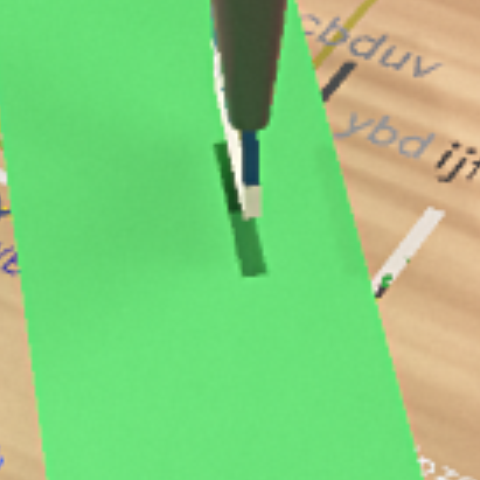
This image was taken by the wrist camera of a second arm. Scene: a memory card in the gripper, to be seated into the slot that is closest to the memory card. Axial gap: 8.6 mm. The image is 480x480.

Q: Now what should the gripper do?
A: It's lined up and straight, so guide it straight in.
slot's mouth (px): [240, 205]
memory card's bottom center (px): [237, 152]
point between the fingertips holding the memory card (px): [227, 23]
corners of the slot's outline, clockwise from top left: [213, 141], [237, 138], [267, 272], [243, 275]
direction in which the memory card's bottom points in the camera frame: [-0.01, 0.54, 0.84]
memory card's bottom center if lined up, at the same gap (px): [237, 152]
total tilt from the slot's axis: 0°
